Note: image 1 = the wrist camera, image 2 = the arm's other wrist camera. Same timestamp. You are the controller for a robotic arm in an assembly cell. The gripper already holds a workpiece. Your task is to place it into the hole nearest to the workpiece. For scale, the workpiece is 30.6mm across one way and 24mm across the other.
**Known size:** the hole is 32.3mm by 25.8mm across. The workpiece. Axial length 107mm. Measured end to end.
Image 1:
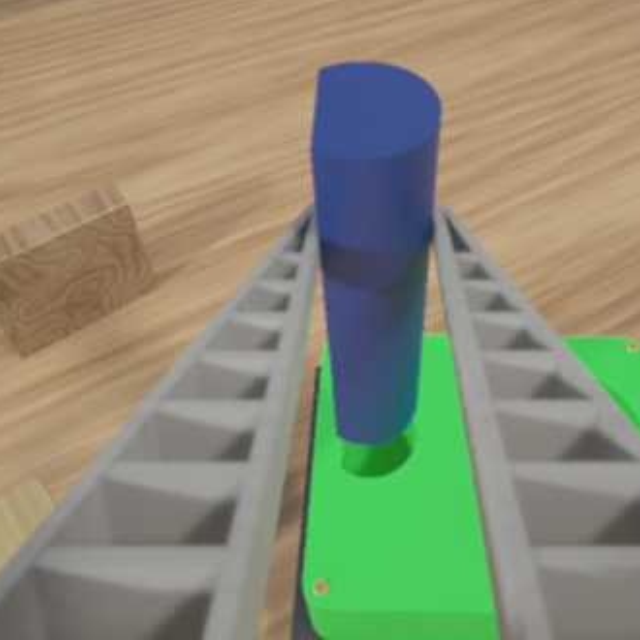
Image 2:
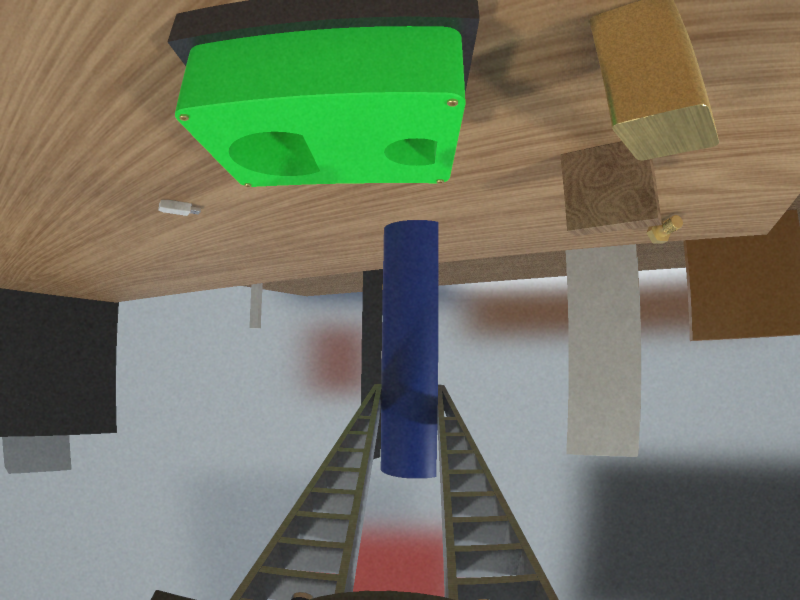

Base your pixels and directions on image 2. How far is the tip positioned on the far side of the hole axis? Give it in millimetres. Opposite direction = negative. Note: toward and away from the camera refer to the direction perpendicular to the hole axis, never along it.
-10.0
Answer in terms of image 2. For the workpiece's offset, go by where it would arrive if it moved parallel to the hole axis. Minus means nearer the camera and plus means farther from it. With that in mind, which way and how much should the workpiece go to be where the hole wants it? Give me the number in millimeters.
+10.0 mm
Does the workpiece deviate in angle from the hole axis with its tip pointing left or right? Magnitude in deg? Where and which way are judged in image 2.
0°
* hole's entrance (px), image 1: (370, 433)
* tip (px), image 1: (367, 396)
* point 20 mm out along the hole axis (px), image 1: (370, 404)
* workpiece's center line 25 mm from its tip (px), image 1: (366, 349)
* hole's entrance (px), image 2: (416, 152)
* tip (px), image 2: (417, 229)
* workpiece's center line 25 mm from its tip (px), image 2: (417, 284)
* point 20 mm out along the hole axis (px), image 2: (416, 190)
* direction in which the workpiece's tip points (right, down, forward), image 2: [0.01, -0.99, 0.12]
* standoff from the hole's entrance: 42.8 mm
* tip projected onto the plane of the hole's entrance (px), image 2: (417, 144)
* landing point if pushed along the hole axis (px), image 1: (368, 460)
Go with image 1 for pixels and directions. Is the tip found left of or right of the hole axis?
left
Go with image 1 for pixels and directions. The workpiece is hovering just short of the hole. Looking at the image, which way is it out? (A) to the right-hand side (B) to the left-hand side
B
